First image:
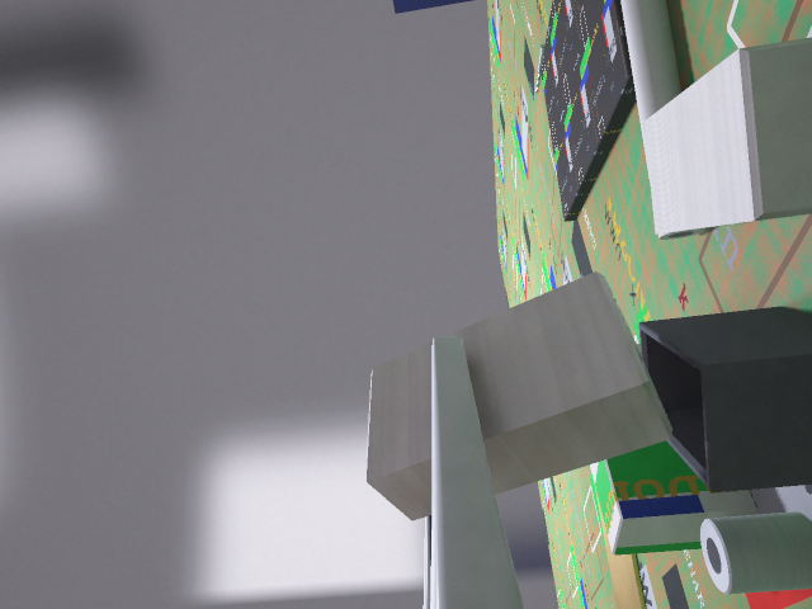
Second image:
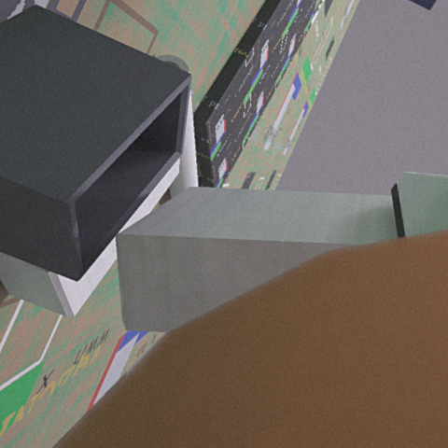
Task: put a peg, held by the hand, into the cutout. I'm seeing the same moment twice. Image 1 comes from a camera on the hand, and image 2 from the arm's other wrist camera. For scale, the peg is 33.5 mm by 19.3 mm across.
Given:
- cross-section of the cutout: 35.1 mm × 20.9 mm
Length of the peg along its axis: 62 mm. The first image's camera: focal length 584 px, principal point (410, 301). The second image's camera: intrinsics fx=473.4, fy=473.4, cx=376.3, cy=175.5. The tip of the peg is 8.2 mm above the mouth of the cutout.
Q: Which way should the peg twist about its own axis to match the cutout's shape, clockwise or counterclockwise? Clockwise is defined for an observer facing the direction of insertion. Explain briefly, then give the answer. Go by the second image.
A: Across its leading end, its midline runs from (154, 211) to (159, 284)
Matched to the cutout, that would run from (145, 223) to (167, 270)
So it's rolled about 31° clockwise
So: Counterclockwise

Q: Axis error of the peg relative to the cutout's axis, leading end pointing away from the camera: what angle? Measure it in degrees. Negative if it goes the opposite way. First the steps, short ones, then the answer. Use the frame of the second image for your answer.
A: If it were straight, the peg would be seen about 77° from end-on
It's seen about 66° from end-on
Its tail end leans 77 - 66 = 11° towards the camera, so its leading end points away from the camera
So: 11

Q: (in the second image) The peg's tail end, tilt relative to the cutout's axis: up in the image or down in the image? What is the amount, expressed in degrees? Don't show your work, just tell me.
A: 19° up

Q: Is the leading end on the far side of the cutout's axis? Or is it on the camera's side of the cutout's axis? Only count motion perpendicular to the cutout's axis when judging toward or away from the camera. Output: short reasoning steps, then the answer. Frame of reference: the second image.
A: The second image: leading end at (156, 248), cutout at (139, 172)
The first image: leading end at (636, 348), cutout at (669, 396)
Let g be the gap along the axis, d the offset away from the second image's camera, and s the offset downward in the second image
s ≈ 13.0 mm
In the second image it looks 10.1 mm out along the axis: 0.95 g + 0.32 d - 0.02 s = 10.1
In the first image it looks -10.6 mm across the axis (down is positive): -0.98 d - 0.2 s = -10.6
Solving: g = 8.2 mm, d = 8.2 mm
So: Far side
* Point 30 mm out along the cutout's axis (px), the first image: (535, 409)
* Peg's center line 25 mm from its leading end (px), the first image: (527, 389)
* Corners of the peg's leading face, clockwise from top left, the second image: (115, 237), (183, 192), (186, 256), (122, 321)
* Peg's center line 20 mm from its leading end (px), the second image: (248, 252)
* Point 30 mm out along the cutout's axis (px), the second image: (274, 229)
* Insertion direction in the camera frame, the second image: [-0.91, -0.40, -0.10]
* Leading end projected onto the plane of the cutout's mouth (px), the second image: (120, 233)
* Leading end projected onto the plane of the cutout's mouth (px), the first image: (676, 343)

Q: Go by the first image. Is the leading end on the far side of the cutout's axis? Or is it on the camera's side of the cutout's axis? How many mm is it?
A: 10.7 mm to the camera's side

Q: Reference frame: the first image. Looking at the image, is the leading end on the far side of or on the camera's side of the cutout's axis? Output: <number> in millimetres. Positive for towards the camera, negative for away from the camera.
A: 10.7
